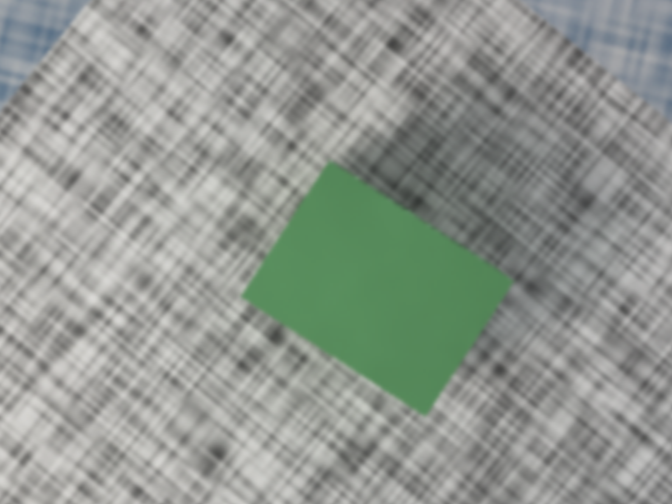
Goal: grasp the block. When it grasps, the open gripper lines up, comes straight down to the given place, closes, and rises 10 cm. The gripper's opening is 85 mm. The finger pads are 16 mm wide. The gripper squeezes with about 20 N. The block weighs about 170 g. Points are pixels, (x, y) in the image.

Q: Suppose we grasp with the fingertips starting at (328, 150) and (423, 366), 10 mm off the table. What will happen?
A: A finger hits the block on the way in.
